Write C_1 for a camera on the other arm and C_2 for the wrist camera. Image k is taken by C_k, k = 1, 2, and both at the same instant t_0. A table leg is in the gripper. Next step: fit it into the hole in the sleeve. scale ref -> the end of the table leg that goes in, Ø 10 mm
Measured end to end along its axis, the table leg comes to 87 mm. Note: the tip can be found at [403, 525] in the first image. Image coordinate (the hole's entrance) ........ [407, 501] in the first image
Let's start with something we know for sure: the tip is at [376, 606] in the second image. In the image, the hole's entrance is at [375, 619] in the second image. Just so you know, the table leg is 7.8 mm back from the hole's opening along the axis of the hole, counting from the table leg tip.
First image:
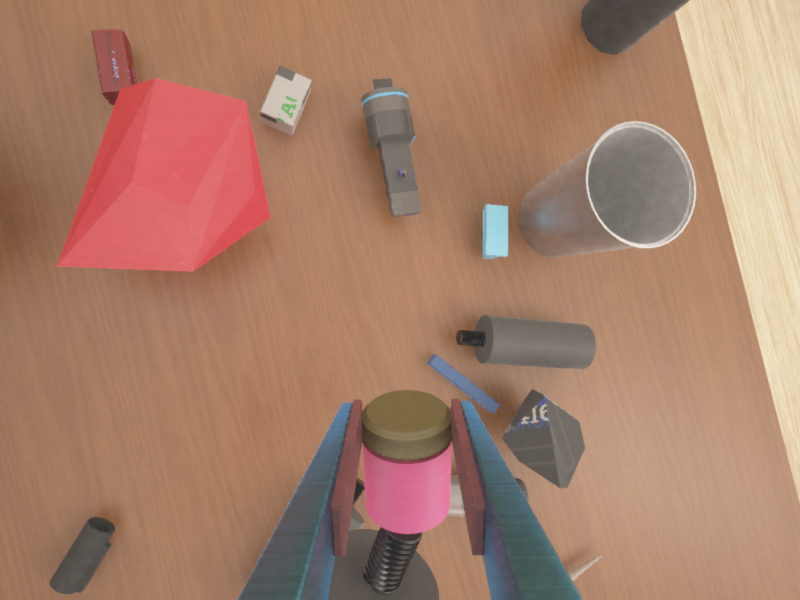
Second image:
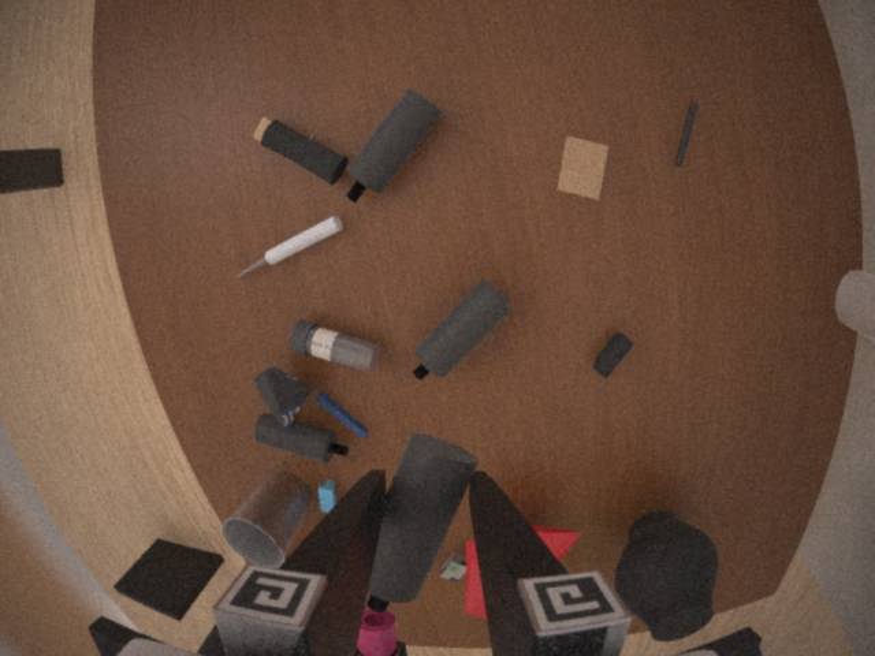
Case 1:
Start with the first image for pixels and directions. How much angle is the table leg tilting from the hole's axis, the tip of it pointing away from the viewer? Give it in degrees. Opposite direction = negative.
2
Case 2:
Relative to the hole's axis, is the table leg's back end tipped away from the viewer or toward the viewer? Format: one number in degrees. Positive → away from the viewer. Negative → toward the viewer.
-2
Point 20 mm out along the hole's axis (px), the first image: [408, 568]
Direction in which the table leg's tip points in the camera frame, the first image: [0.34, -0.90, -0.26]
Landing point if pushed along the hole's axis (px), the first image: [403, 498]
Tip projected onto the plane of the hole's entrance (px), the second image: [377, 618]
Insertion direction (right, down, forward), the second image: [-0.01, 1.00, -0.05]
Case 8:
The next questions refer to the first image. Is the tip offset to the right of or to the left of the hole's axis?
Left
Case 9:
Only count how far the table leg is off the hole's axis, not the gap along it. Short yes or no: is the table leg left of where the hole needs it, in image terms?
Yes
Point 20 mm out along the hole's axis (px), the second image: [372, 587]
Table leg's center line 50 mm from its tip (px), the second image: [412, 523]
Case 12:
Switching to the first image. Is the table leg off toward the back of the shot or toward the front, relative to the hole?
Toward the back
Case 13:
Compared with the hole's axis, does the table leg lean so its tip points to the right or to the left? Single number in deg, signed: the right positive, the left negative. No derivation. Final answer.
21
